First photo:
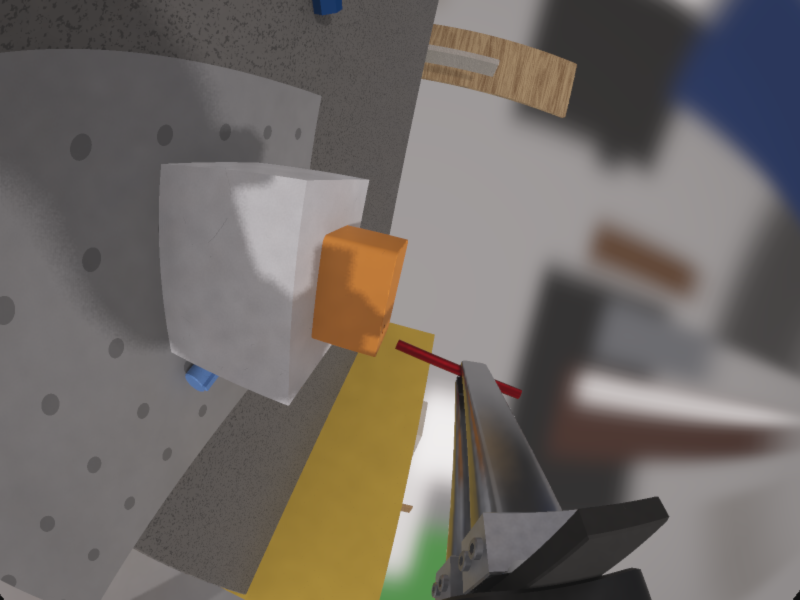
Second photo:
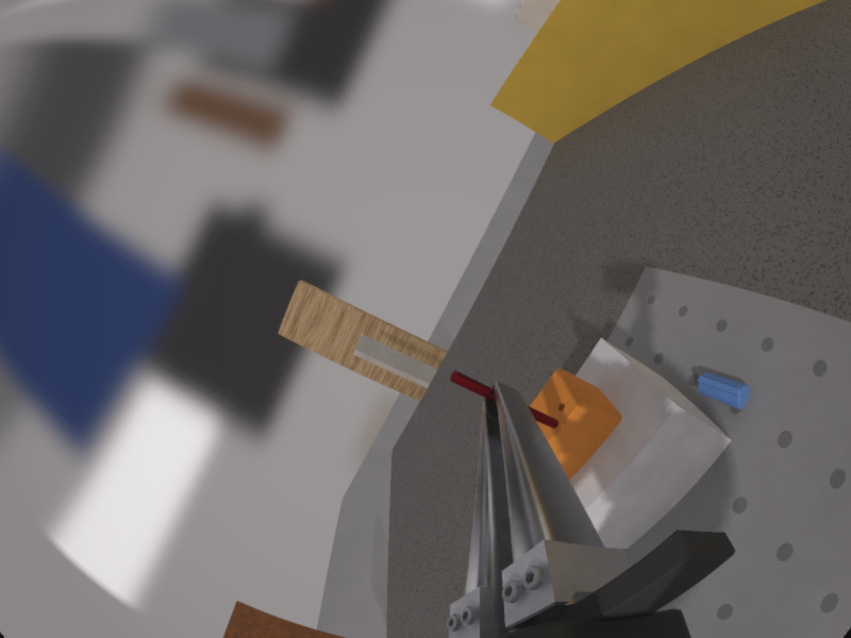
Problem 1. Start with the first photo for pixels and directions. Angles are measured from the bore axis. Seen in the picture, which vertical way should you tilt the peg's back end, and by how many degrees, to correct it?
Up, 8°
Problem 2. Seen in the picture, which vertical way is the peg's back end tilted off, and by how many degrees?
Down, 8°
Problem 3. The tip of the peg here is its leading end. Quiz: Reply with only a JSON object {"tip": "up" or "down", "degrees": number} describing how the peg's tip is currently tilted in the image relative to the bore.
{"tip": "up", "degrees": 8}
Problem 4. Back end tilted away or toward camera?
toward
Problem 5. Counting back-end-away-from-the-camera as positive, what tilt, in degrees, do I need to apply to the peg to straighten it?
4 degrees
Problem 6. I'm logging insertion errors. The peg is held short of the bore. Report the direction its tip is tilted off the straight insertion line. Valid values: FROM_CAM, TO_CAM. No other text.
FROM_CAM
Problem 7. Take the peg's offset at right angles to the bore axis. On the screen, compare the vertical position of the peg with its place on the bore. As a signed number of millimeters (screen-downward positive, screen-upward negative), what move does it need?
-6.0 mm
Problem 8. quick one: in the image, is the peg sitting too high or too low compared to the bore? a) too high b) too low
b
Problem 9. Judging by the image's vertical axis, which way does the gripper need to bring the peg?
Up
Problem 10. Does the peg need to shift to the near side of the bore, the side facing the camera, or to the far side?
far
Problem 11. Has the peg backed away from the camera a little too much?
No
